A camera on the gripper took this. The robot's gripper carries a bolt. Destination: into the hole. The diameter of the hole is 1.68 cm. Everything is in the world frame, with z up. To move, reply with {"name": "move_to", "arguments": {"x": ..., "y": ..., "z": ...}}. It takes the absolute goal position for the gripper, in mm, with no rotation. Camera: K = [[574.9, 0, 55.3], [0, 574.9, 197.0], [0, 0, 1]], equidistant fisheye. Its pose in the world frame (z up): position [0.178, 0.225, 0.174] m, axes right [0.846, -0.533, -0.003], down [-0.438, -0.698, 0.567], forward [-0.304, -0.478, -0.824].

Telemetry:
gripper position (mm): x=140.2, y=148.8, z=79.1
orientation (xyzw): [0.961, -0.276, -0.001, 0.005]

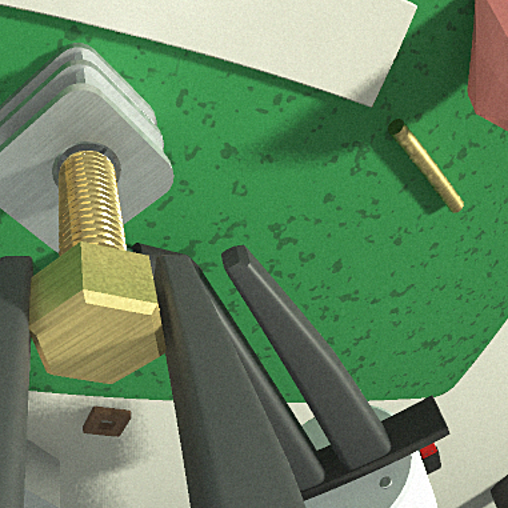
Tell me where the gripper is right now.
x=140.2, y=148.8, z=79.1

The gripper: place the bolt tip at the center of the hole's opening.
{"name": "move_to", "arguments": {"x": 140.1, "y": 148.7, "z": 77.8}}
